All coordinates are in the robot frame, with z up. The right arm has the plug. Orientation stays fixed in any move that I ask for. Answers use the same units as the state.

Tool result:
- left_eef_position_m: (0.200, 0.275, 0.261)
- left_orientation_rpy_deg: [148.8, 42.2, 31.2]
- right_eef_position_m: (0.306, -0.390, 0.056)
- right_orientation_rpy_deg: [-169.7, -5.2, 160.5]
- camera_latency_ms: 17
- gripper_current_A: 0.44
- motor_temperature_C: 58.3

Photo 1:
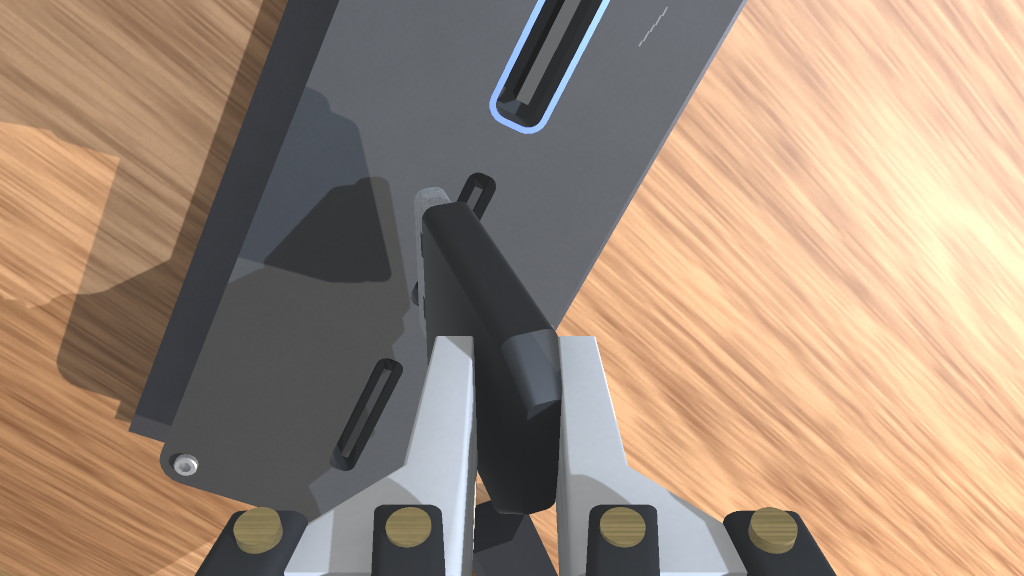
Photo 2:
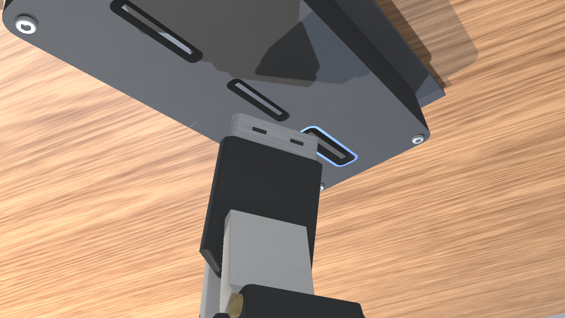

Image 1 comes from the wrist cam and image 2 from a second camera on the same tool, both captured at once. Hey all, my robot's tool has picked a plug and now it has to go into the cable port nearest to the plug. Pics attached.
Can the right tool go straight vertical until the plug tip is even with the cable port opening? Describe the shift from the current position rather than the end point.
(0.000, 0.000, -0.013)
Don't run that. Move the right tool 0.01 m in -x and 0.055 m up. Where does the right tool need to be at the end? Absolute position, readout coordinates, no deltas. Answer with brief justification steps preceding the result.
Now at (0.306, -0.390, 0.056)
Move by (-0.010, 0.000, 0.055)
x: 0.306 - 0.010 = 0.296
y: -0.390 + 0.000 = -0.390
z: 0.056 + 0.055 = 0.111
Final answer: (0.296, -0.390, 0.111)
